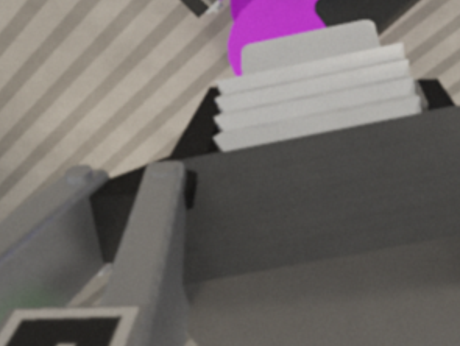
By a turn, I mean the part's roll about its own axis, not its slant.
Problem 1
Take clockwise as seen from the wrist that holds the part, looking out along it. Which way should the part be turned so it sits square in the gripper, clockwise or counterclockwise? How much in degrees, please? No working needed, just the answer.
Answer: Clockwise, 9°
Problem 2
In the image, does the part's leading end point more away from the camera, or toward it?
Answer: Away
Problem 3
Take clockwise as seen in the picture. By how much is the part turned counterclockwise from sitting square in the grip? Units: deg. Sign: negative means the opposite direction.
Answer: 9
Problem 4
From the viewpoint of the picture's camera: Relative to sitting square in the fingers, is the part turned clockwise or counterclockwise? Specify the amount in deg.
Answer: Counterclockwise, 9°
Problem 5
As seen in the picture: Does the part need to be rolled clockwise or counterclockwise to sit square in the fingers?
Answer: Clockwise
